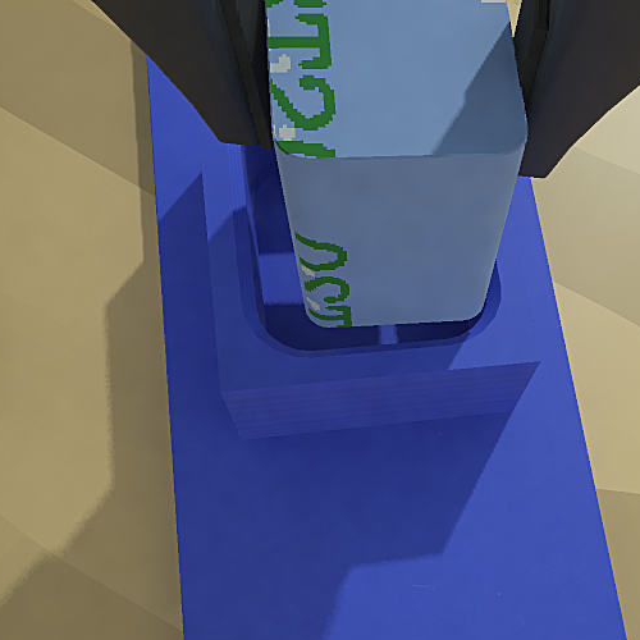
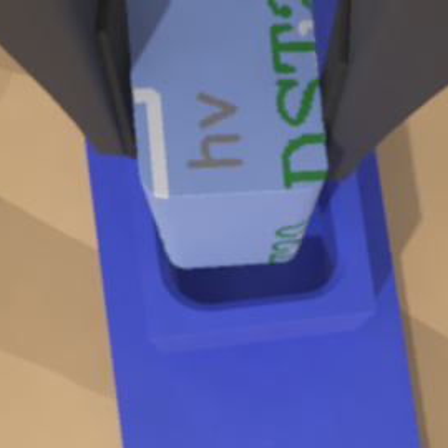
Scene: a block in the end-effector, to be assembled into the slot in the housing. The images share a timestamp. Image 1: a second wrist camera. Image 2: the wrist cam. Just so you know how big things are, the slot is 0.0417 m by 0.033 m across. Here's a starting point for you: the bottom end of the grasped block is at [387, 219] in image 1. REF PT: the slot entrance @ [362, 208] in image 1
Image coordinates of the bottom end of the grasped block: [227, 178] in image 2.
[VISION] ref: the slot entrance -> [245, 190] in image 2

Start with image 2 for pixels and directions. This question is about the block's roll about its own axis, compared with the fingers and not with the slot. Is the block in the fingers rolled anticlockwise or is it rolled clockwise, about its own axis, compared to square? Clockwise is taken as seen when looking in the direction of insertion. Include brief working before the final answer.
Across its bottom, its midline runs from [161, 181] to [291, 175]
Square in the fingers, that would run from [161, 171] to [291, 185]
So it's rolled about 9° anticlockwise
So: anticlockwise
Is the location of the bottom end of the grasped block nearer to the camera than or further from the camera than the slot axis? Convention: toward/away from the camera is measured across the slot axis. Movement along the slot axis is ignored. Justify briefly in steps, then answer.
Image 2: bottom at [227, 178], slot at [245, 190]
Image 1: bottom at [387, 219], slot at [362, 208]
Let g be the gap along the axis, d the offset away from image 2's camera, and s the offset to the right in image 2
s ≈ -3.5 mm
In image 2 it looks 2.1 mm out along the axis: 0.39 g + 0.92 d + 0.03 s = 2.1
In image 1 it looks -1.3 mm out along the axis: 0.56 g - 0.83 d - 0.03 s = -1.3
Solving: g = 0.6 mm, d = 2.1 mm
So: further
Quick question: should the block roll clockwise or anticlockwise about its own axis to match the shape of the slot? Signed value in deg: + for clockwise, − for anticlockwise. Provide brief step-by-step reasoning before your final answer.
Across its bottom, its midline runs from [161, 181] to [291, 175]
Matched to the slot, that would run from [161, 184] to [291, 172]
So it's rolled about 3° clockwise
So: -3
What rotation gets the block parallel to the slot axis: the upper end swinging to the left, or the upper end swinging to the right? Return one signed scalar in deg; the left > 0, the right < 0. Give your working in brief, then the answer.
Bottom at [227, 178]
30 mm back along its center line: [226, 90]
If it were straight, that would be at [220, 87]
The difference has a component of 5.8 px to the right
At about 7.08 px/mm, that's 5.8 / 7.08 = 0.8 mm
Its upper end leans asin(0.8 / 30) = 2° that way, so its bottom points to the left
So: 2
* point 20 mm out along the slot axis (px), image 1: [363, 111]
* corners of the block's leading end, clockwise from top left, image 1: [293, 124], [459, 121], [486, 319], [306, 329]
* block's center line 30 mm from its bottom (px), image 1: [390, 55]
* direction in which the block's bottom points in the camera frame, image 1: [-0.11, 0.29, 0.95]
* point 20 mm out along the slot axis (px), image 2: [245, 139]
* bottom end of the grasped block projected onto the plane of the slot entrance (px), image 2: [227, 180]
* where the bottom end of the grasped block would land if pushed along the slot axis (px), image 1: [387, 222]
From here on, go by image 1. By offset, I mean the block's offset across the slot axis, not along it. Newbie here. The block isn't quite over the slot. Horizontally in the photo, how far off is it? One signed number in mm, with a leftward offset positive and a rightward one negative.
-3.6 mm
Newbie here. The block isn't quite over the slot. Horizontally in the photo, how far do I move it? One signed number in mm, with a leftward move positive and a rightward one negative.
+3.6 mm
